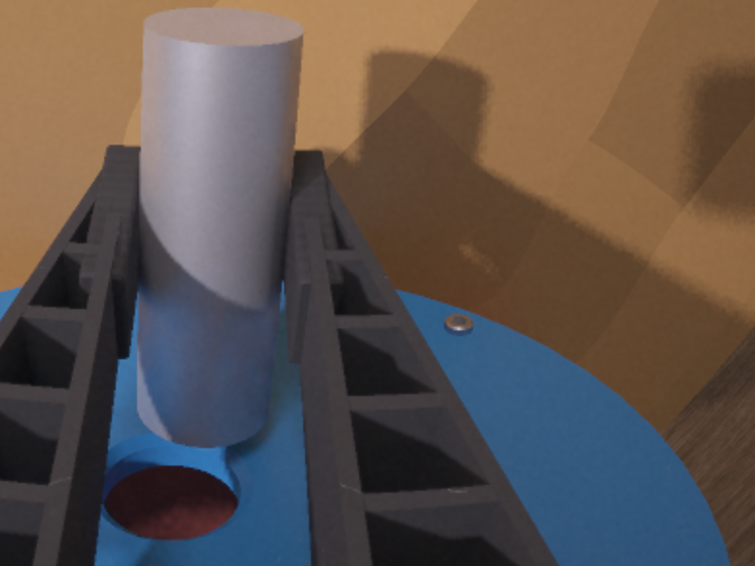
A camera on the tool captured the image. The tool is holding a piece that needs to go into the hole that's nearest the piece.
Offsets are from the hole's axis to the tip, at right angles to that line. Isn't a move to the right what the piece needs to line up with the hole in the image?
No

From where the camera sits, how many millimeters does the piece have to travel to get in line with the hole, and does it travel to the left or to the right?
5.7 mm, to the left

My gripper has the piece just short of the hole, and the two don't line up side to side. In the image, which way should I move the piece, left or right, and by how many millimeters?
Left, 5.7 mm

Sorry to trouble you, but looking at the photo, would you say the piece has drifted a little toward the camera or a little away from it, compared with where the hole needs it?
away

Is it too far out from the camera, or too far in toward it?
Too far out from the camera, 13.4 mm.

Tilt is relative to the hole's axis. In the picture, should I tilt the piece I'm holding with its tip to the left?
No

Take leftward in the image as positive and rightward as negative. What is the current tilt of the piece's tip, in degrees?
2°
